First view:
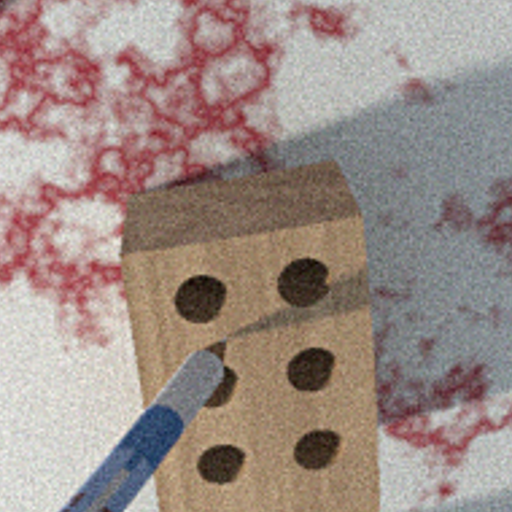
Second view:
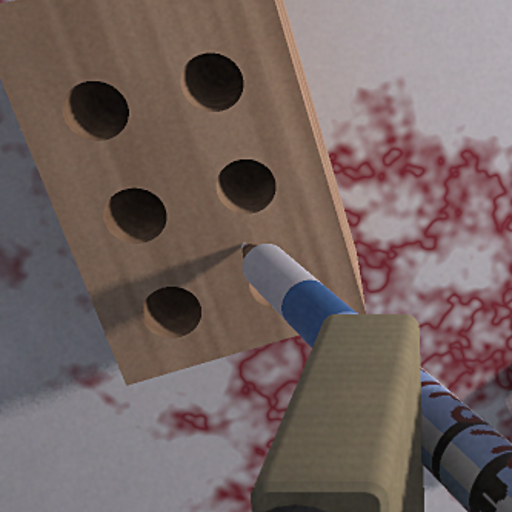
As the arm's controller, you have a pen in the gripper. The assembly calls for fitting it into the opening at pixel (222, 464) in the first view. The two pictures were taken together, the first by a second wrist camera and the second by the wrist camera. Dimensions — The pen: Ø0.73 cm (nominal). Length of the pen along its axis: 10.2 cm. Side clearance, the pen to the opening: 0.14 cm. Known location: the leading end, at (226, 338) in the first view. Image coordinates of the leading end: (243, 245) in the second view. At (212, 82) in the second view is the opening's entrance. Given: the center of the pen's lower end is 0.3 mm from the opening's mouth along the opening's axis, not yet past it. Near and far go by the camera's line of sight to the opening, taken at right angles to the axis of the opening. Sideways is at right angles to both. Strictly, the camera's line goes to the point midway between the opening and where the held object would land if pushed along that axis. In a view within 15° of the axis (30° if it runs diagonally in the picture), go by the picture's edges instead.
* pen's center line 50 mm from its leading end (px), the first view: (111, 487)
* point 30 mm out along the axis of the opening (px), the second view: (187, 120)
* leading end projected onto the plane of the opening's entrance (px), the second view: (243, 244)
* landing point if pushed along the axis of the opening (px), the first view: (225, 337)
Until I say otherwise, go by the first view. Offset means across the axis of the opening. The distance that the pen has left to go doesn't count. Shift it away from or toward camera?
Away
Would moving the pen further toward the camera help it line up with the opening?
No
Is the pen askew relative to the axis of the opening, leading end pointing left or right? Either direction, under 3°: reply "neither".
right
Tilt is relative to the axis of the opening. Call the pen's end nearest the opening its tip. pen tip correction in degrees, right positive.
-20
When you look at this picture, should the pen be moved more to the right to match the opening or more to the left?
left
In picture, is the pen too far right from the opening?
Yes
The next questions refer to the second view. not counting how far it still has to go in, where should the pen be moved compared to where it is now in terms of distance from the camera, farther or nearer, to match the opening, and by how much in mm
nearer, 26 mm
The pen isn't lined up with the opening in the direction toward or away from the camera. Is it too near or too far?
Too far
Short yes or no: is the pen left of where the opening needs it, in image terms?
No
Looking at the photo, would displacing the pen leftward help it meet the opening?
Yes
